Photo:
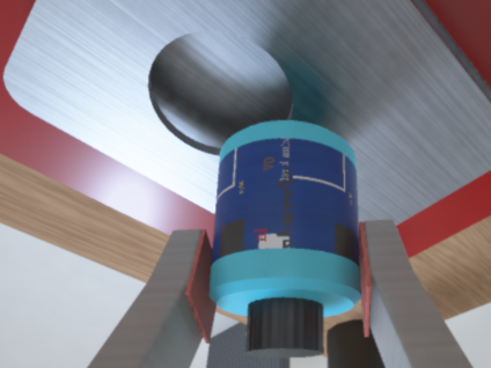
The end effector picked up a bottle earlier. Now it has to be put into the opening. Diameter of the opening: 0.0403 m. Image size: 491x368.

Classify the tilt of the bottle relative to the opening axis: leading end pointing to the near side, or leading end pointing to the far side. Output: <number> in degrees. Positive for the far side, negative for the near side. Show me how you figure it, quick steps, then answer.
If it were straight, the bottle would be seen about 41° from end-on
It's seen about 58° from end-on
Its rear end leans 58 - 41 = 17° to the far side, so its leading end points to the near side
So: -17
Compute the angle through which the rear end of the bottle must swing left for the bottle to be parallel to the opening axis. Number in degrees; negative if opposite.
2
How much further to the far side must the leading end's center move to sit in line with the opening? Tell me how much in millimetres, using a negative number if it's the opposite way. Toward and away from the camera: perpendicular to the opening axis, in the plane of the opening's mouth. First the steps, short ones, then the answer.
Leading end at (288, 157), opening at (222, 102)
Gap along the axis ≈ 12.2 mm
Pushed straight in, it lands at (289, 130)
Its miss has a component of 19.2 px to the far side
Scale that way ≈ 2.86 px/mm
Offset = 19.2 / 2.86 = 6.7 mm
So: -6.7
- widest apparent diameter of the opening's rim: 149 px
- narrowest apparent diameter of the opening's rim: 120 px
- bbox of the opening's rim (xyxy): [148, 31, 292, 156]
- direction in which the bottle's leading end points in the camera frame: [0.00, -0.95, 0.32]
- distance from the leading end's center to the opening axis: 21.2 mm
